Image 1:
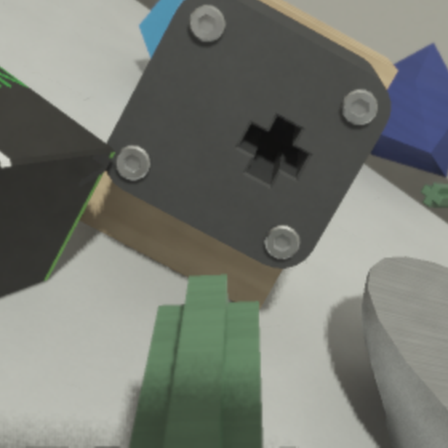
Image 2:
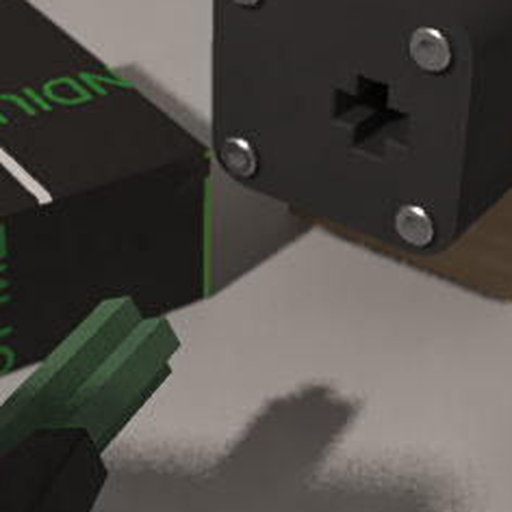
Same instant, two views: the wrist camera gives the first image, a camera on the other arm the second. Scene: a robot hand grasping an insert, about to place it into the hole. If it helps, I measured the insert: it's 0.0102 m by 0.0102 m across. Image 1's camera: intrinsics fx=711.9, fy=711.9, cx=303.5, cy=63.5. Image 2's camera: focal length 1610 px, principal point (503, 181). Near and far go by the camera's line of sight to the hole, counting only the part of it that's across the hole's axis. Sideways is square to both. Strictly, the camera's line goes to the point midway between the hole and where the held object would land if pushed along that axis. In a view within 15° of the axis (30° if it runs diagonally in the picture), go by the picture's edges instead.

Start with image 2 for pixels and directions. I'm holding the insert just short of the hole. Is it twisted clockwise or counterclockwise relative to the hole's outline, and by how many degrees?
Counterclockwise, 29 degrees.
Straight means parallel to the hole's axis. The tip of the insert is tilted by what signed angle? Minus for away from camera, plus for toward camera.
-3°
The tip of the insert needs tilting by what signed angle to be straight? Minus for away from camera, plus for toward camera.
+3°
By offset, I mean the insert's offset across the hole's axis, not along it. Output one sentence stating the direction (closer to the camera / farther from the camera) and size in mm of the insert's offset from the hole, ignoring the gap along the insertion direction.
The insert is 6.0 mm farther from the camera.
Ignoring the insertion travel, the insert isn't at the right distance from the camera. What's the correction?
Bring it closer to the camera.
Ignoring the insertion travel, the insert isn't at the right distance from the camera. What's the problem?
It's too far from the camera.
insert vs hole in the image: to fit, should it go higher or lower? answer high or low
high
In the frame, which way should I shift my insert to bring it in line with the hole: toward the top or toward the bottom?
top
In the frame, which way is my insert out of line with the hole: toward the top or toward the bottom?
bottom
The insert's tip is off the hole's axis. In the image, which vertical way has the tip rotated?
Up
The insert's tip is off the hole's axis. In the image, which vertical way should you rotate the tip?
Down
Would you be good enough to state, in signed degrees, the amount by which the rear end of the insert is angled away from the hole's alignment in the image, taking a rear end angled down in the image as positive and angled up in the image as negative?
+7°
